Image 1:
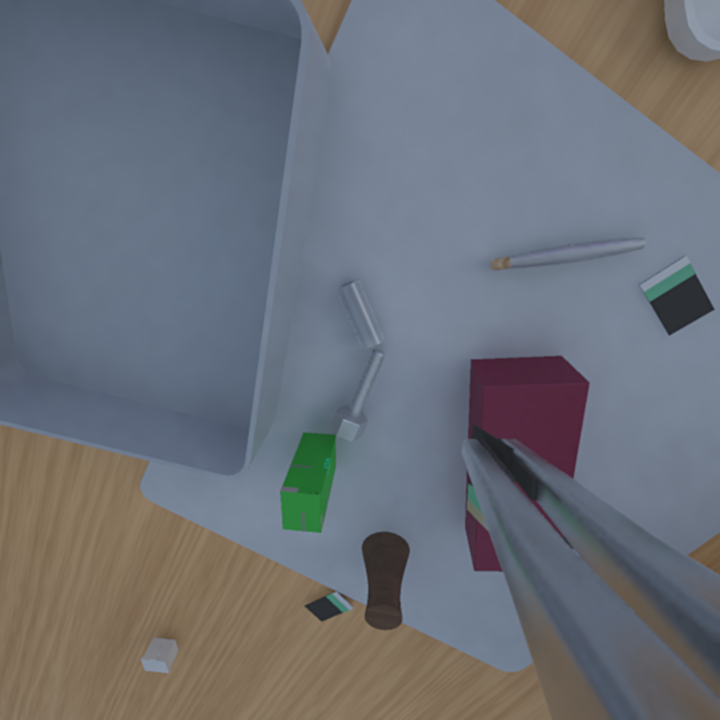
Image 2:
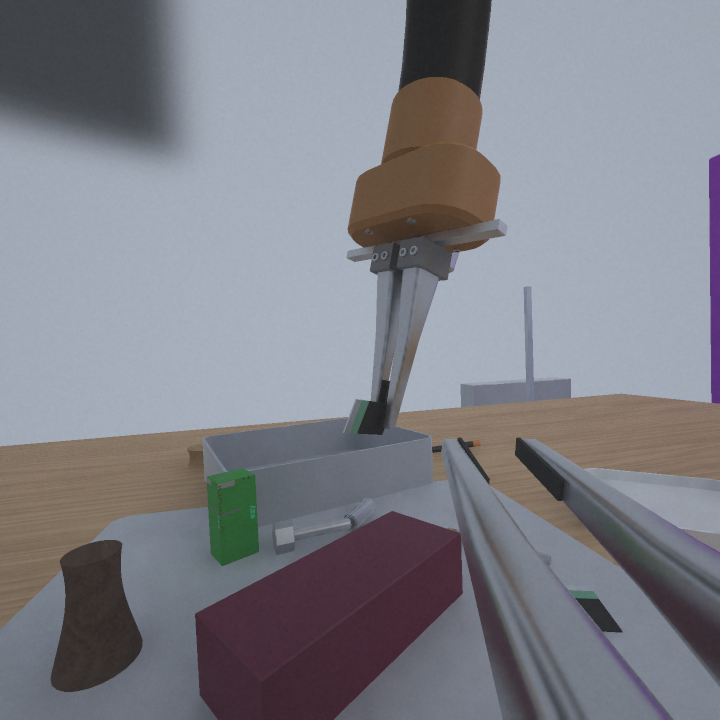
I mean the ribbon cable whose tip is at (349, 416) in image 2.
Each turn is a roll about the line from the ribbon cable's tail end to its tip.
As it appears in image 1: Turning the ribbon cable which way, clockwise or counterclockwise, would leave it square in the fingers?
clockwise
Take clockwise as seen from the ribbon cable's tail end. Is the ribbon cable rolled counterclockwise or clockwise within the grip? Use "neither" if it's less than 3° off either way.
counterclockwise
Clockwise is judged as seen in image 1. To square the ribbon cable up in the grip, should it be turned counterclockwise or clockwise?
clockwise
